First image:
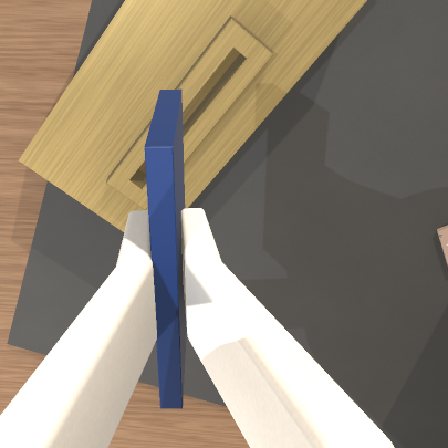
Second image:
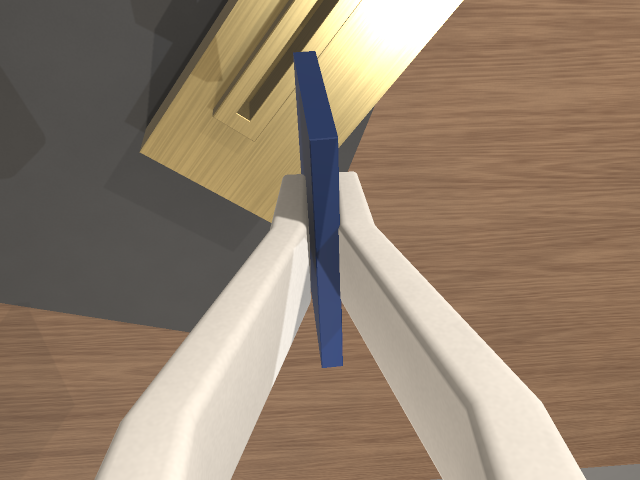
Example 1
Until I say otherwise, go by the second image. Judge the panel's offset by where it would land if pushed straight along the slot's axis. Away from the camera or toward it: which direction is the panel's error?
Away from the camera.
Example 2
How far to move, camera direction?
1 mm toward the camera.
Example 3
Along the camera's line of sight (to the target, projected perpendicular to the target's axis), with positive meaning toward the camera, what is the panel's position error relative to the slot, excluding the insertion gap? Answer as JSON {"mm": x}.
{"mm": -1}
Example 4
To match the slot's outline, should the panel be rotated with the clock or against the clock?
with
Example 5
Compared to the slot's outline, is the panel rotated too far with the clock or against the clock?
against
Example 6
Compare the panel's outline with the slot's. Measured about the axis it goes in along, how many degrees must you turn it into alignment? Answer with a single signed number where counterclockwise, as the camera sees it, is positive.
-39 degrees
